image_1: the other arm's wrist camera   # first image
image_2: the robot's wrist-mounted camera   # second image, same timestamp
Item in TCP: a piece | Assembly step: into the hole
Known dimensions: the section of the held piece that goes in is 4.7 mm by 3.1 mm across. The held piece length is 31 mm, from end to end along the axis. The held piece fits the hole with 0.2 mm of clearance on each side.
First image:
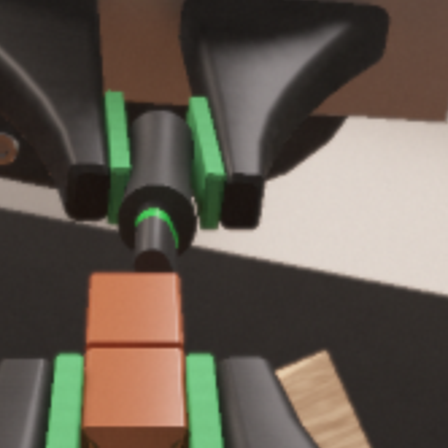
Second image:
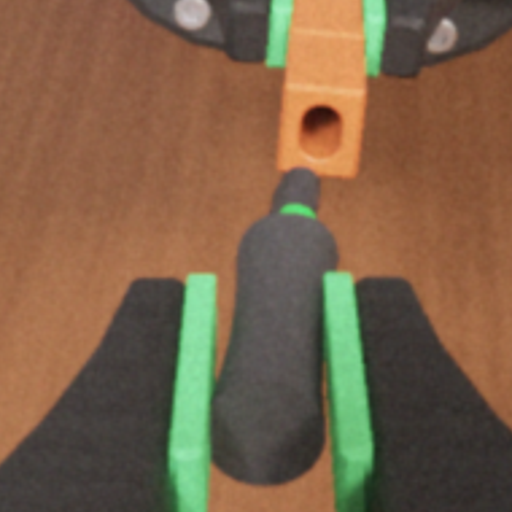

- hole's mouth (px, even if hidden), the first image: [134, 320]
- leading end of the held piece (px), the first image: [154, 273]
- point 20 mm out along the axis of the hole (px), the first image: [134, 220]
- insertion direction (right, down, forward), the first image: [0.01, 0.37, -0.93]
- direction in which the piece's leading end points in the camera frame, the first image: [-0.02, 0.38, -0.92]
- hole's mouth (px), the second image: [320, 133]
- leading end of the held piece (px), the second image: [296, 190]
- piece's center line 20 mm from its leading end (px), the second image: [277, 331]
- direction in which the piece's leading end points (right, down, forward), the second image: [0.09, -0.41, 0.91]
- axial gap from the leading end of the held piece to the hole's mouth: 10 mm
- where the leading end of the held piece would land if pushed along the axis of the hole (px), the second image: [300, 136]
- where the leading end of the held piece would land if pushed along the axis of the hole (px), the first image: [156, 324]
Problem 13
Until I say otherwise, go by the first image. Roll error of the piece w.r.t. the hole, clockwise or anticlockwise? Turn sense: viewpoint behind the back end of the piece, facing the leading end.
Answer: clockwise
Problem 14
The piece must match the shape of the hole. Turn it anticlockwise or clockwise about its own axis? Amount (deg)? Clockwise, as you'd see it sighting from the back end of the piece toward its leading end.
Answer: 22° anticlockwise
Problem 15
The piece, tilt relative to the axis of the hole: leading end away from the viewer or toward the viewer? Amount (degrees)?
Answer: 1° away
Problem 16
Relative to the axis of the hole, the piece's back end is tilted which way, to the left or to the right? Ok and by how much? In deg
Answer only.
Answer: 2° right
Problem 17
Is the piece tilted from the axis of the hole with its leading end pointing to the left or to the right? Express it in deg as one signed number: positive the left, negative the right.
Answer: 2
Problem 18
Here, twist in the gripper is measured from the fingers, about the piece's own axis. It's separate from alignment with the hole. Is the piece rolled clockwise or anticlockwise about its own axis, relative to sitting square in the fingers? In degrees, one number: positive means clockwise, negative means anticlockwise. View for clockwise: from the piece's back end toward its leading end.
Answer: 27
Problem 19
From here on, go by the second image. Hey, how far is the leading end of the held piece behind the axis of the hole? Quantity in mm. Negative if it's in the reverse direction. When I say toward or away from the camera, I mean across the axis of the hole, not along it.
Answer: 0
